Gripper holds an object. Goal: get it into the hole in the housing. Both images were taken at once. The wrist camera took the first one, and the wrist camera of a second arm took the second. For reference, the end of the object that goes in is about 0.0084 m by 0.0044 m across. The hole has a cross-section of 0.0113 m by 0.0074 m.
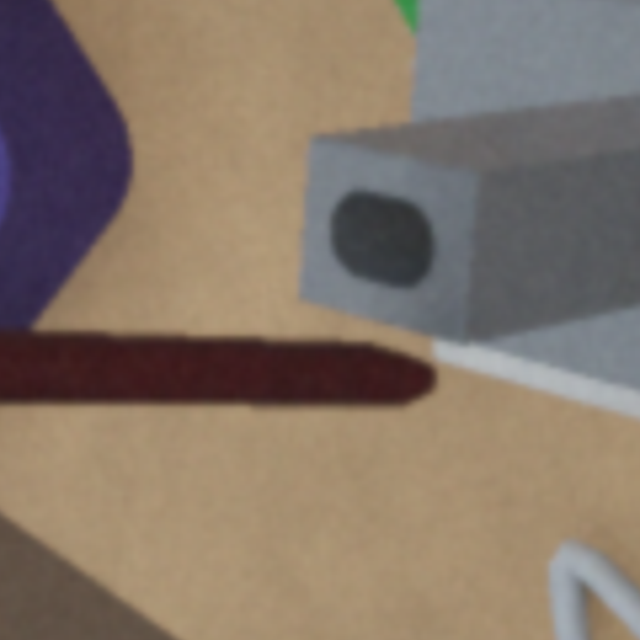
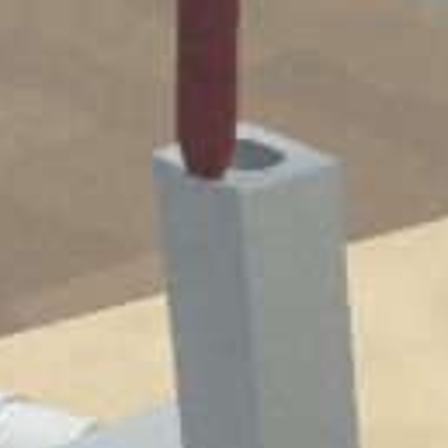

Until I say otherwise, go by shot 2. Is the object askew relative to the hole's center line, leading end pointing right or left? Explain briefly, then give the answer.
Leading end at (205, 175)
10 mm back along its center line: (206, 86)
If it were straight, that would be at (196, 89)
The difference has a component of 9.7 px right
At about 9.21 px/mm, that's 9.7 / 9.21 = 1.1 mm
Its tail end leans asin(1.1 / 10) = 6° that way, so its leading end points left
Answer: Left
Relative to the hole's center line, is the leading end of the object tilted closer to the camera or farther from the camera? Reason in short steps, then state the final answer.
If it were straight, the object would be seen about 68° from end-on
It's seen about 76° from end-on
Its tail end leans 76 - 68 = 8° farther from the camera, so its leading end points closer to the camera
Answer: Closer
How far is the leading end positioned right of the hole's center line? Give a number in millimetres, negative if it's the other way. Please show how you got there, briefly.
Leading end at (205, 175), hole at (243, 154)
Gap along the axis ≈ 2.0 mm
Pushed straight in, it lands at (206, 192)
Its miss has a component of 40.2 px left
Scale that way ≈ 8.84 px/mm
Offset = 40.2 / 8.84 = 4.5 mm
Answer: -4.5
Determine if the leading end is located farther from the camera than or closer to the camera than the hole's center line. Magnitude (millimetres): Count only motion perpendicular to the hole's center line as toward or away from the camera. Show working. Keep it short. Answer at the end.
Shot 2: leading end at (205, 175), hole at (243, 154)
Shot 1: leading end at (414, 374), hole at (380, 239)
Let g be the gap along the axis, d the offset away from shot 2's camera, and s the offset to the right in shot 2
s ≈ -4.5 mm
In shot 2 it looks -1.9 mm out along the axis: 0.93 g + 0.36 d = -1.9
In shot 1 it looks 11.1 mm across the axis (down is positive): -0.78 d - 0.62 s = 11.1
Solving: g = 2.1 mm, d = -10.7 mm
Answer: Closer, 10.7 mm
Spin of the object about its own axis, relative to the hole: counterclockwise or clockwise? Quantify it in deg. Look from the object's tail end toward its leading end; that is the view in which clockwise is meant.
Counterclockwise, 1°
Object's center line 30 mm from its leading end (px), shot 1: (130, 368)
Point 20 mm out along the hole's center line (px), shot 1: (203, 270)
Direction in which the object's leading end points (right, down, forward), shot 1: [0.77, 0.00, 0.64]
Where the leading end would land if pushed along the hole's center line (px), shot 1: (431, 370)
